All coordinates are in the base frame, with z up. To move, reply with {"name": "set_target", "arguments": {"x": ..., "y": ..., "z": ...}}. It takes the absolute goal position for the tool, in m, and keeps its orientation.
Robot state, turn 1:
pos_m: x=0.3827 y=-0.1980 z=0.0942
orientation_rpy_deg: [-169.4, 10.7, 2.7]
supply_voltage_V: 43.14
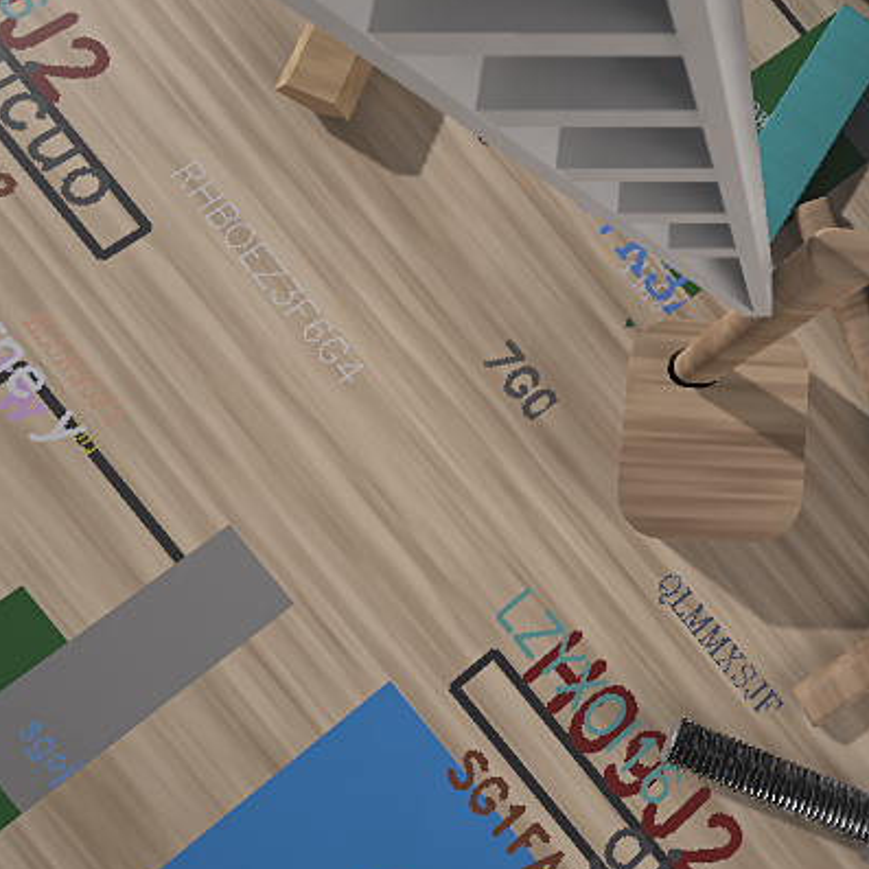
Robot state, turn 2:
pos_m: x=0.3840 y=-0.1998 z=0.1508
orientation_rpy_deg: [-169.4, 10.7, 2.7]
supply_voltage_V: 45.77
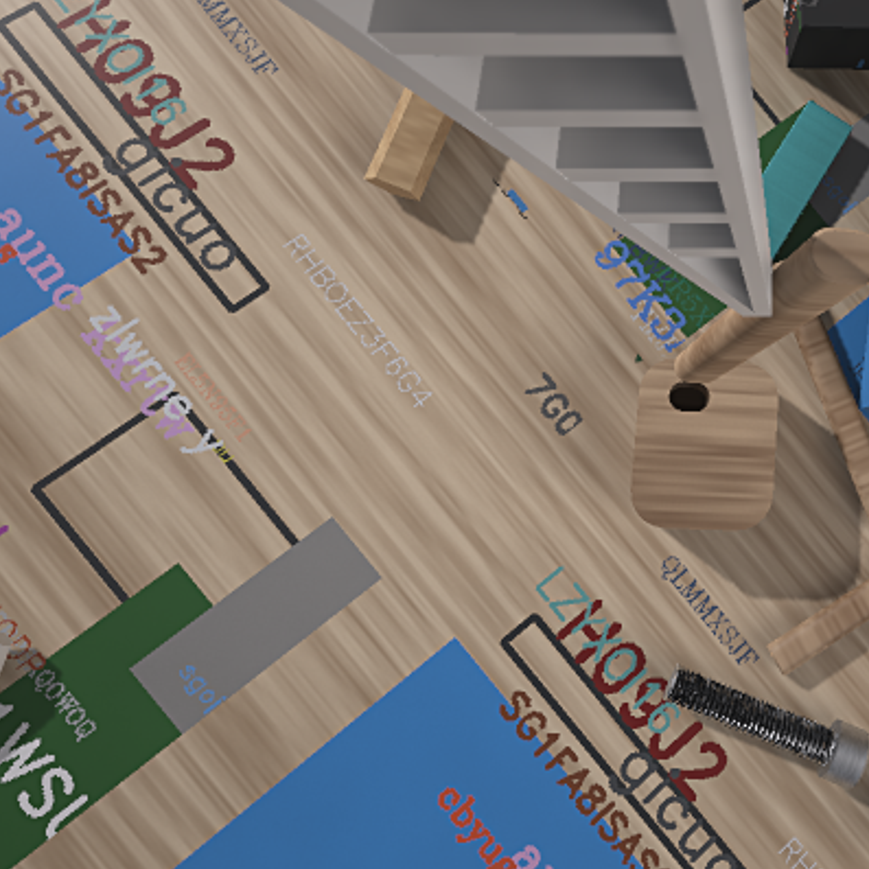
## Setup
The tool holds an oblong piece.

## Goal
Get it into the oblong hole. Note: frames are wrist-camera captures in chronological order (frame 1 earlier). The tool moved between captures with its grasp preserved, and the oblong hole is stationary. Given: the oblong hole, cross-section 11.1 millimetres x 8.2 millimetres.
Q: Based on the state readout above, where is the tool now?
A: x=0.3840 y=-0.1998 z=0.1508
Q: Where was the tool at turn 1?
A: x=0.3827 y=-0.1980 z=0.0942
